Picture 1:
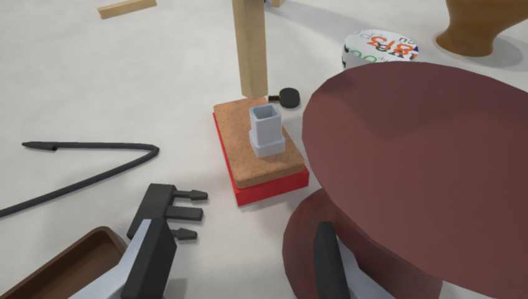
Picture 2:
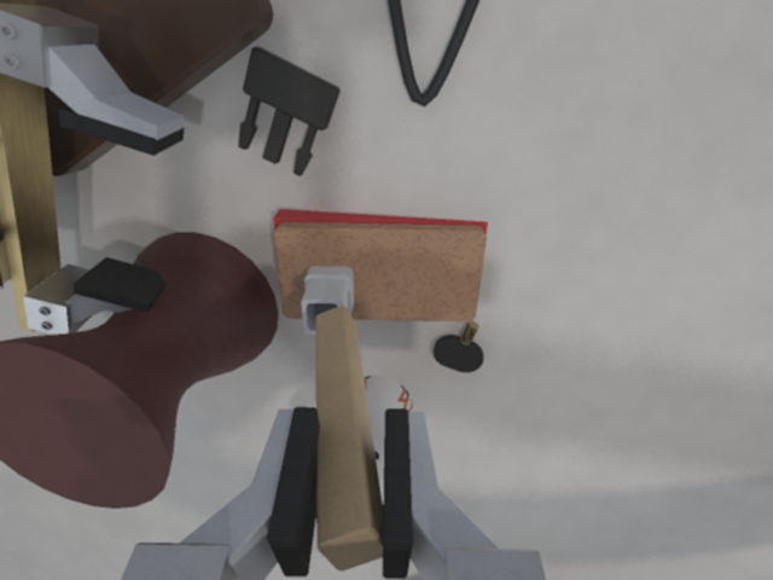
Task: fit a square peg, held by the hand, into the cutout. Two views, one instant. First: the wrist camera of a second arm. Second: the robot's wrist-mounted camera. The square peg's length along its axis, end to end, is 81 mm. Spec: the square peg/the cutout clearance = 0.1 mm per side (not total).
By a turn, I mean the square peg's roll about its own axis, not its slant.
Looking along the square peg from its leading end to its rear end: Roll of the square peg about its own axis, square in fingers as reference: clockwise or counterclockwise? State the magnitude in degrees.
20° clockwise
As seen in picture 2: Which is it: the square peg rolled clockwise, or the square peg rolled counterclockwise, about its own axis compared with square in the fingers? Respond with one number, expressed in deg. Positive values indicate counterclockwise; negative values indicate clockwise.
+20
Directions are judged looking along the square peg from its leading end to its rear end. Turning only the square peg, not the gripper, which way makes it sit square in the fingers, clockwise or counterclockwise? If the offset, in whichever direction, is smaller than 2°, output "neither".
Counterclockwise
